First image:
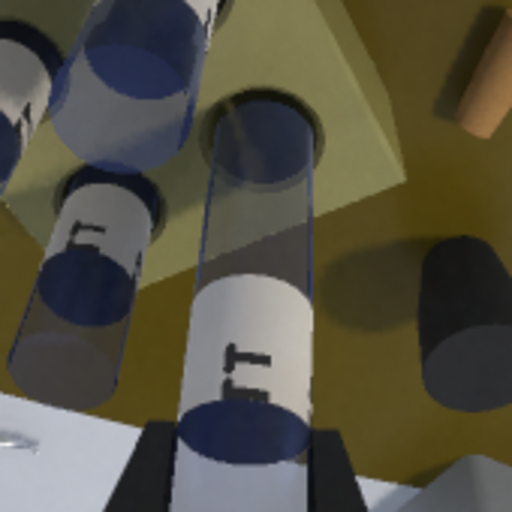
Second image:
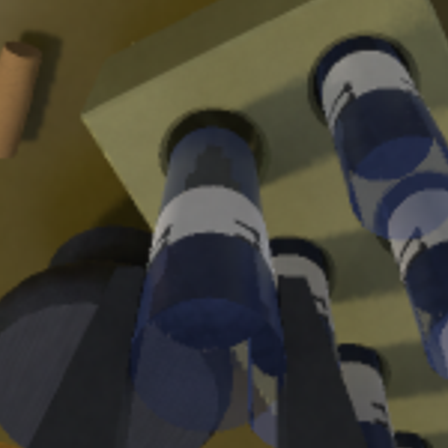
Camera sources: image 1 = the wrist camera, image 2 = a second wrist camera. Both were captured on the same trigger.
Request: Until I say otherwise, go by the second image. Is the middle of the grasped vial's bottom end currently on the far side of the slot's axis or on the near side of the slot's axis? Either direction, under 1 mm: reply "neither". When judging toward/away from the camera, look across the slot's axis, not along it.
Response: Far side

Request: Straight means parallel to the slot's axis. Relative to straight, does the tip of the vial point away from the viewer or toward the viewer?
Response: away

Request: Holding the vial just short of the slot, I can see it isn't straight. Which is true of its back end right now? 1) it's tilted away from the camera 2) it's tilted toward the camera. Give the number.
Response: 2

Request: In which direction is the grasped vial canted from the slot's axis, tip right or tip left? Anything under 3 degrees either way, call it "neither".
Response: neither

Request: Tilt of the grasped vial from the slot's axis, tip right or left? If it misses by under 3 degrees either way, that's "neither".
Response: neither

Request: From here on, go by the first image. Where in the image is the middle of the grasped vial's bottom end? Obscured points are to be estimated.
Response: (263, 136)

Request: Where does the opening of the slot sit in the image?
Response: (261, 141)

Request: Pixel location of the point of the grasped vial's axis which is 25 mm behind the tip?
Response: (258, 219)

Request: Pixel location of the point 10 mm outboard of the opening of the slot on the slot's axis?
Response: (260, 165)

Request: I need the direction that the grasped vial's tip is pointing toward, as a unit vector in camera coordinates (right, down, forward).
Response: [0.06, -0.75, 0.66]

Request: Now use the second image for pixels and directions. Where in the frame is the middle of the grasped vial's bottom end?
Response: (212, 168)

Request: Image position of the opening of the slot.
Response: (214, 157)

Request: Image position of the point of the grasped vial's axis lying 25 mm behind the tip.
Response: (211, 200)

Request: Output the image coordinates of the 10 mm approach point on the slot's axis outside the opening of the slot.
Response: (213, 175)

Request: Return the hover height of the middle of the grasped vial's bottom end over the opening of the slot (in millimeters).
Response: 1.8

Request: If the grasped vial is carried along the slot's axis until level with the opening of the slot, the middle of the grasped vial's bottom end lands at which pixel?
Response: (212, 165)

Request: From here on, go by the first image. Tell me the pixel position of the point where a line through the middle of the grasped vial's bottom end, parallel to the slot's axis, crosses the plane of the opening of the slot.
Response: (264, 132)
